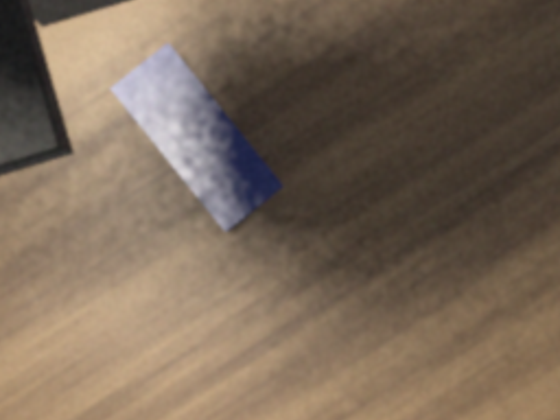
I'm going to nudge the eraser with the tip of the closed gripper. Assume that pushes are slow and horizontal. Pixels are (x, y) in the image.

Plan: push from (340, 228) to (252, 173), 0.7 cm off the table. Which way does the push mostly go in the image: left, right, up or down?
left

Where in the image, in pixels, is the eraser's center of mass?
(198, 138)

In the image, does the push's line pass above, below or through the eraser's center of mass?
Through it

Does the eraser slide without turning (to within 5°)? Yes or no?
Yes
